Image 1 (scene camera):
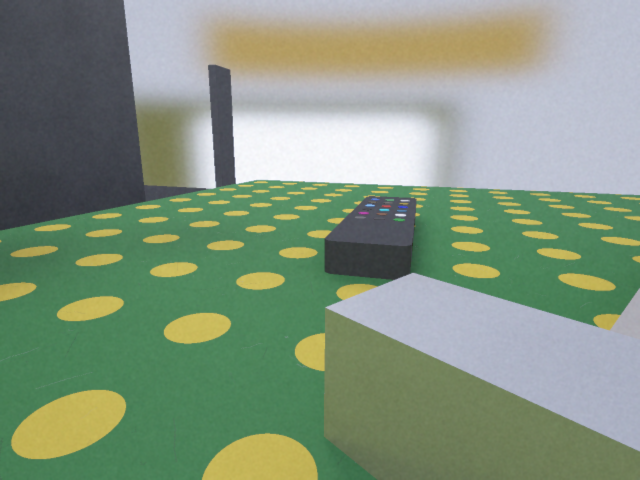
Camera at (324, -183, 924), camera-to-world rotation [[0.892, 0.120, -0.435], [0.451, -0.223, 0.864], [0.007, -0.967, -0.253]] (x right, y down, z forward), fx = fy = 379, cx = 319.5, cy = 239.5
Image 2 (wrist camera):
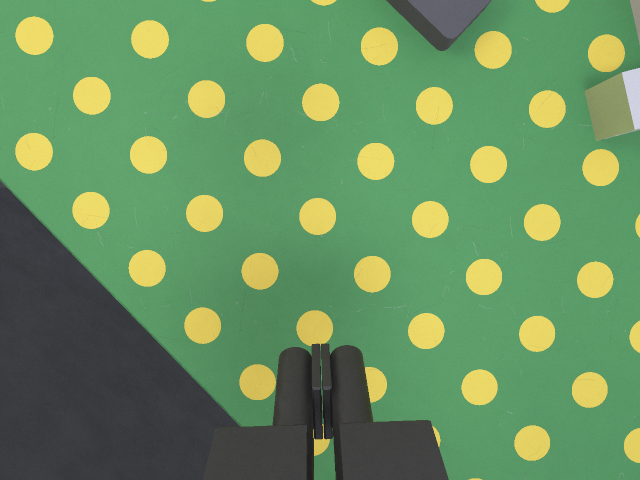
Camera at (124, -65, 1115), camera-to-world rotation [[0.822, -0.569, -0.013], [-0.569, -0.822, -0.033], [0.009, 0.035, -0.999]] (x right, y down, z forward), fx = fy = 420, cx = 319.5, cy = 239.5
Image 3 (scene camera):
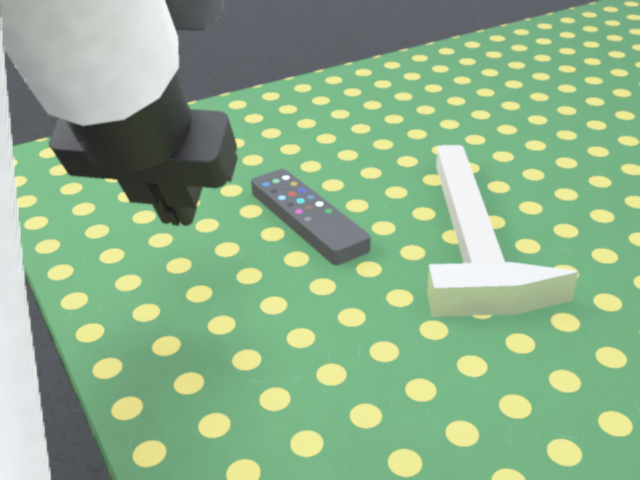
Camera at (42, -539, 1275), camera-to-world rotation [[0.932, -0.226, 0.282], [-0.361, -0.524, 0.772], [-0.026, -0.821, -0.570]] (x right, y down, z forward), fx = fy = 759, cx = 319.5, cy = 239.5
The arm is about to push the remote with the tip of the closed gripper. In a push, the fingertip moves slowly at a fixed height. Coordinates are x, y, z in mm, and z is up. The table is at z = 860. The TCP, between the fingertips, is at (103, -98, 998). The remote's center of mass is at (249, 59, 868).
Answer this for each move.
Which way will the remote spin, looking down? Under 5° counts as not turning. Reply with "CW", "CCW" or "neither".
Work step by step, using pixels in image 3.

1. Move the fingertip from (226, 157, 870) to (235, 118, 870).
Center of mass: (307, 213)
Path: (256, 172) to (275, 187)
The line of the push goes through the center of mass.
That leaves almost no lever to turn it.
Answer: neither
